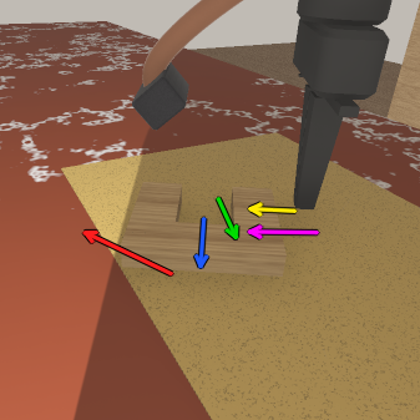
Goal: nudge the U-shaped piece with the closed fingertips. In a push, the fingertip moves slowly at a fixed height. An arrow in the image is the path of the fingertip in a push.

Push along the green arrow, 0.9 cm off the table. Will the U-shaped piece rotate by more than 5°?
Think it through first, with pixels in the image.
The push goes from [218, 198] to [235, 237].
In the image, it goes mostly down.
The center of mass is at [204, 227].
The push's line passes right of the center of mass.
Pushing down, right of the center of mass, turns it clockwise.
Answer: Yes
